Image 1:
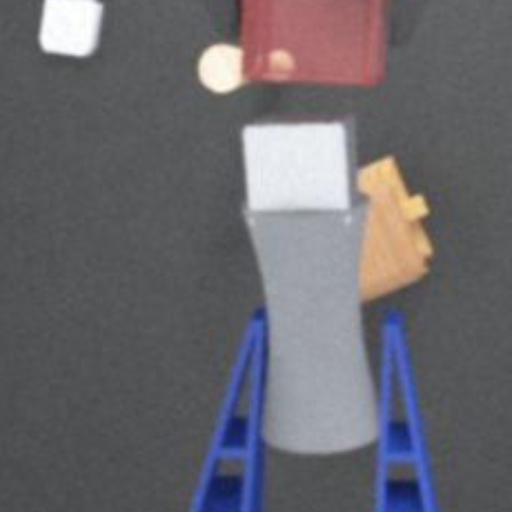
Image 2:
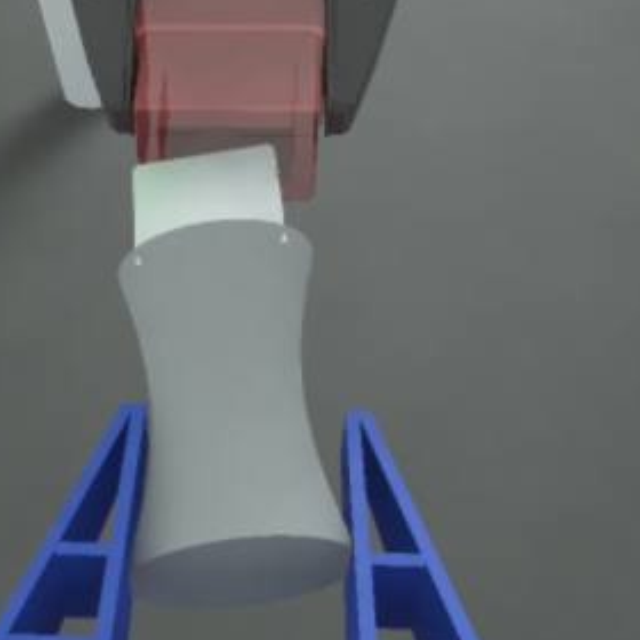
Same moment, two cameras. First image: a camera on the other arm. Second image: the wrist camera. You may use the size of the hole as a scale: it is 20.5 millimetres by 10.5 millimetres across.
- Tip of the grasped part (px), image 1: (300, 119)
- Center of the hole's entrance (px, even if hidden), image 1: (314, 77)
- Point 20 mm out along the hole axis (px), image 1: (311, 173)
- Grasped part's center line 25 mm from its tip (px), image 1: (308, 239)
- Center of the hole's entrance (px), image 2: (226, 156)
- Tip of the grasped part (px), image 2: (208, 181)
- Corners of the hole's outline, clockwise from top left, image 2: (156, 126), (295, 127), (293, 185), (161, 184)
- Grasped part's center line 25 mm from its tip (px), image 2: (218, 309)
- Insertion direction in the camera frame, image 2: [0.04, -0.83, 0.56]
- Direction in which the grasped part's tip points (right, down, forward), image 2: [-0.07, -0.84, 0.54]
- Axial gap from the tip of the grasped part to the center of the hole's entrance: 0.8 cm
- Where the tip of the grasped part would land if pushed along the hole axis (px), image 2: (210, 144)
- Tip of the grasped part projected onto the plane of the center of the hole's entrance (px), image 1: (301, 78)

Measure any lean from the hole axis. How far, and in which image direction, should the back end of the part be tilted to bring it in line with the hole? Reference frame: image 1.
6° to the left

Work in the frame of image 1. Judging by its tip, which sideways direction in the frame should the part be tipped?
Right

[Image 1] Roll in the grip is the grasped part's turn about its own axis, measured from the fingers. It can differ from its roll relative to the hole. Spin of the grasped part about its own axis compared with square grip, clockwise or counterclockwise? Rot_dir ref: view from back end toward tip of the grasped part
Counterclockwise

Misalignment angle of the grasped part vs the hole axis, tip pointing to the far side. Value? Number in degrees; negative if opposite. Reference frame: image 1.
-1

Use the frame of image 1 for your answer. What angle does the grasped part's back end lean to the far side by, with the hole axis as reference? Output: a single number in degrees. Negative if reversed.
1

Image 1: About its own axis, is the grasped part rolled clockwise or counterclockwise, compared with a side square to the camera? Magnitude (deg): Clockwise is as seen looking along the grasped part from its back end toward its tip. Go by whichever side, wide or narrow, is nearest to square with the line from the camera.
18° counterclockwise

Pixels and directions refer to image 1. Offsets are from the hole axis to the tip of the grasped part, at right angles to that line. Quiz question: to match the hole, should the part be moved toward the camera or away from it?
Away from it

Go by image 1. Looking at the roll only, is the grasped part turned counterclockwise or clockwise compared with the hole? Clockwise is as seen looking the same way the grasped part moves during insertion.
Counterclockwise

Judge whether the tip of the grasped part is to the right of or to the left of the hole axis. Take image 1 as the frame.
Left

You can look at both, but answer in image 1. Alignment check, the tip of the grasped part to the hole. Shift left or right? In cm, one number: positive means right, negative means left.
0.3
